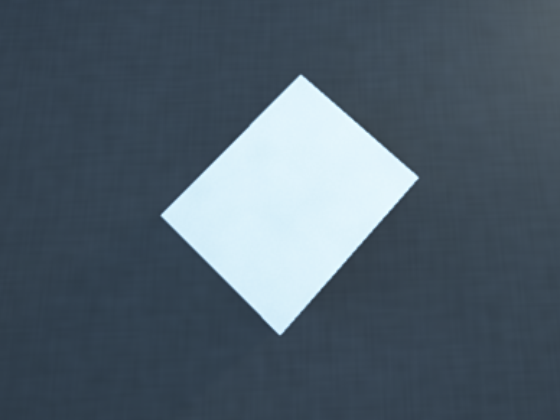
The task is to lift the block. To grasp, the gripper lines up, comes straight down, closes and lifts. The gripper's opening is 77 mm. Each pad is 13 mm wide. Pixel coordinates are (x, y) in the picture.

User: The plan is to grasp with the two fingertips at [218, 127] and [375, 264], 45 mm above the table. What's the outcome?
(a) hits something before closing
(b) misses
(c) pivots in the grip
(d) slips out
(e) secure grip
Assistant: e
